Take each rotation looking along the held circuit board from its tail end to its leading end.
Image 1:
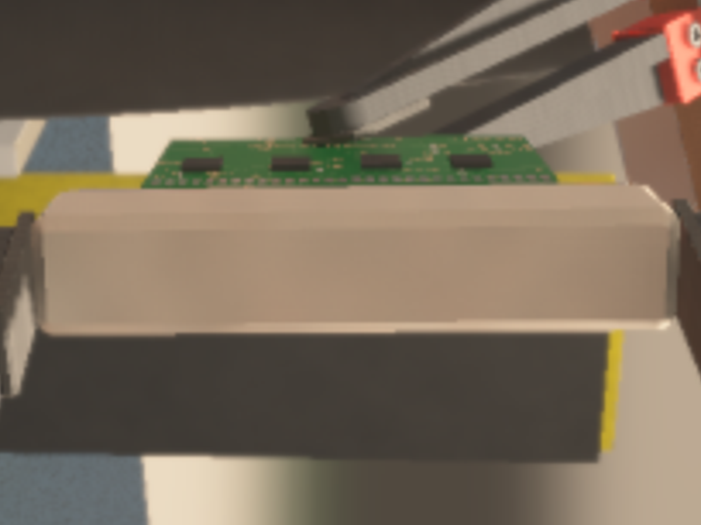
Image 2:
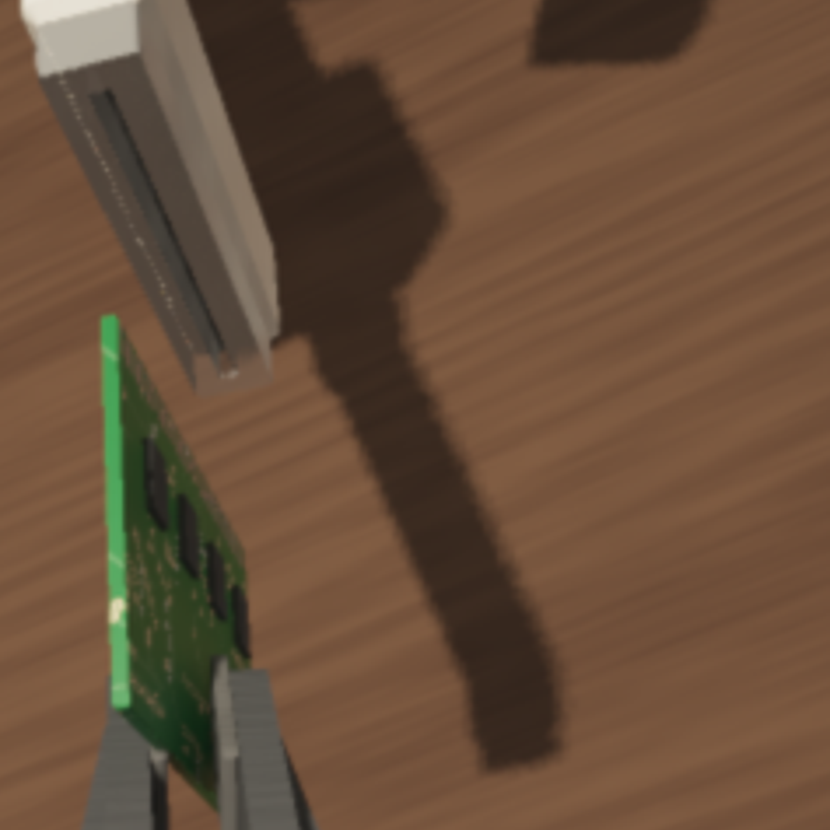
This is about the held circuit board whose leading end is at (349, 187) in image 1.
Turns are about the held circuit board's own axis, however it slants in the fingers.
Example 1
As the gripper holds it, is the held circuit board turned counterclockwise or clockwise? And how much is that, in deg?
counterclockwise, 15 deg
